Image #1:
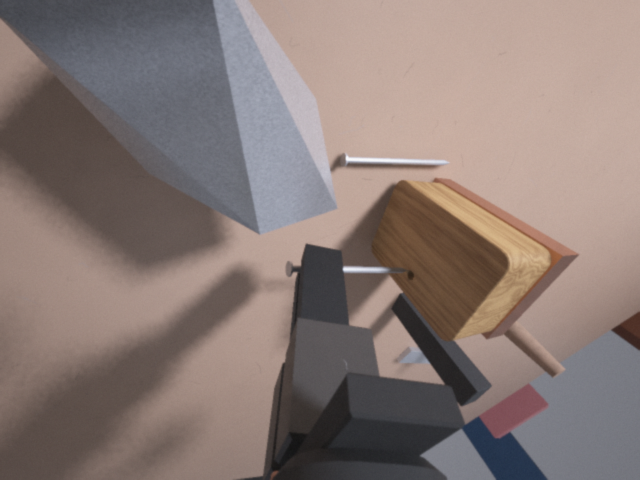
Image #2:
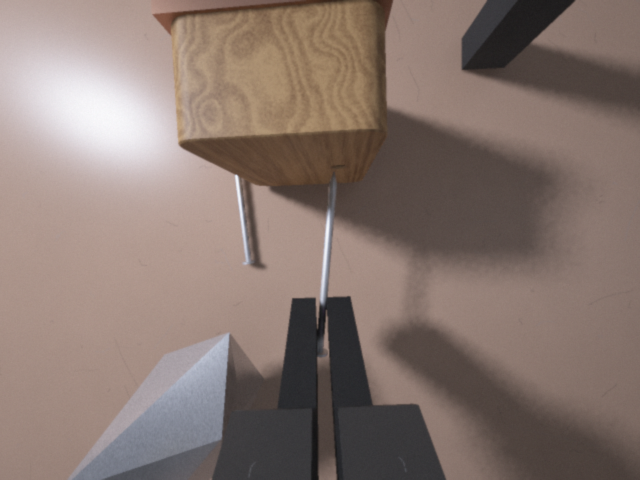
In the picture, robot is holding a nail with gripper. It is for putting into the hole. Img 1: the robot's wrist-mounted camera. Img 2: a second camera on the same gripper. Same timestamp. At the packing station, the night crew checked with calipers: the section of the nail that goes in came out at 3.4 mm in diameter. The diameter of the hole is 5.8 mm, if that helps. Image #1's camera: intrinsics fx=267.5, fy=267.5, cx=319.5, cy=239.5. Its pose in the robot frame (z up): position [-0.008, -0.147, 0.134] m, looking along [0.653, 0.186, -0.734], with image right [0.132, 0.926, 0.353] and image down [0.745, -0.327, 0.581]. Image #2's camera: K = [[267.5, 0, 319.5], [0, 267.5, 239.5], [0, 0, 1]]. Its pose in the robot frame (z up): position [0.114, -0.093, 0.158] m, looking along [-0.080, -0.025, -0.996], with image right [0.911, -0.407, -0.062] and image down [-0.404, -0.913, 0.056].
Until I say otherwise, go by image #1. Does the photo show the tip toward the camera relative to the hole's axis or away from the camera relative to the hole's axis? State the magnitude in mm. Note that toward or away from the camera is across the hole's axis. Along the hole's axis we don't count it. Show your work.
Image #1: tip at [407, 270], hole at [409, 275]
Image #2: tip at [334, 171], hole at [339, 166]
Let g be the gap along the axis, d the offset away from image #1's camera, and s the offset downward in image #1
s ≈ -3.4 mm
In image #1 it looks 1.1 mm out along the axis: 0.74 g + 0.68 d + 0.01 s = 1.1
In image #2 it looks 1.8 mm out along the axis: 0.98 g + 0.15 d - 0.15 s = 1.8
Solving: g = 1.3 mm, d = 0.3 mm
Answer: away, 0.3 mm
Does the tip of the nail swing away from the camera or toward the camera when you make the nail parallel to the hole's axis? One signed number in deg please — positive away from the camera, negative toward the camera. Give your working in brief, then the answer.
If it were straight, the nail would be seen about 48° from end-on
It's seen about 43° from end-on
Its back end leans 48 - 43 = 5° toward the camera, so its tip points away from the camera
Answer: -5
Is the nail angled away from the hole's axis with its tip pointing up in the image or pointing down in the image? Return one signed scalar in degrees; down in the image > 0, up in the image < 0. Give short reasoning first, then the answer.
Tip at [407, 270]
50 mm back along its center line: [339, 269]
If it were straight, that would be at [336, 276]
The difference has a component of 6.8 px up in the image
At about 1.87 px/mm, that's 6.8 / 1.87 = 3.6 mm
Its back end leans asin(3.6 / 50) = 4° that way, so its tip points down in the image
Answer: 4
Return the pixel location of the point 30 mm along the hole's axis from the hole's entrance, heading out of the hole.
[369, 279]
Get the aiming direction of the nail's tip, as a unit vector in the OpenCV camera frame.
[0.87, 0.06, 0.48]
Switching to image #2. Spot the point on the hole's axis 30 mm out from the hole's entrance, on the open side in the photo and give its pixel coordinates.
[341, 238]
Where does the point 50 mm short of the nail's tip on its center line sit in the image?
[324, 287]
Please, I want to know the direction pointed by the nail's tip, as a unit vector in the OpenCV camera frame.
[0.08, -1.00, -0.05]
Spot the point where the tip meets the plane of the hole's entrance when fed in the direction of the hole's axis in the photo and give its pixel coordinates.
[333, 168]
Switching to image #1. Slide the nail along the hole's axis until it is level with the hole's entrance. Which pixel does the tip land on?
[408, 270]
